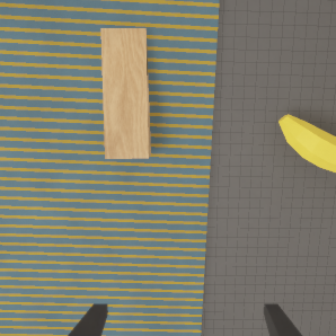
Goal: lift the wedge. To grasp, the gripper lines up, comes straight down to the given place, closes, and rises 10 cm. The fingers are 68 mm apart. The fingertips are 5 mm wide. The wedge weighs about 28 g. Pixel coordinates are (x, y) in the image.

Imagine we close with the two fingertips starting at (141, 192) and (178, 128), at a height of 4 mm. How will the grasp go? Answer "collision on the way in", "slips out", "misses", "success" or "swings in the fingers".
misses
